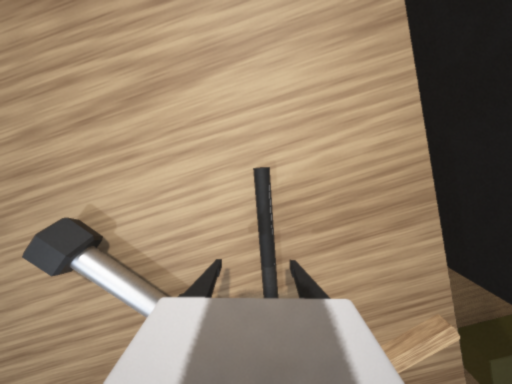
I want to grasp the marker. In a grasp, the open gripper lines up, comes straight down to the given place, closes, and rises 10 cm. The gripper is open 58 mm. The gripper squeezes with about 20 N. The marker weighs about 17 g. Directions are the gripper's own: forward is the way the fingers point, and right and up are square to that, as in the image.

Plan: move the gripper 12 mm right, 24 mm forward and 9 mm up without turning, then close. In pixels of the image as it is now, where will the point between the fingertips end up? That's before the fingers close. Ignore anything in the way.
[268, 241]

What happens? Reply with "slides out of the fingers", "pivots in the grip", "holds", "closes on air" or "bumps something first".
closes on air

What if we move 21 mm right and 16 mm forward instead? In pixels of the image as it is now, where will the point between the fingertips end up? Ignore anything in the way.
[278, 254]

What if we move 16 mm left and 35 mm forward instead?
[240, 244]
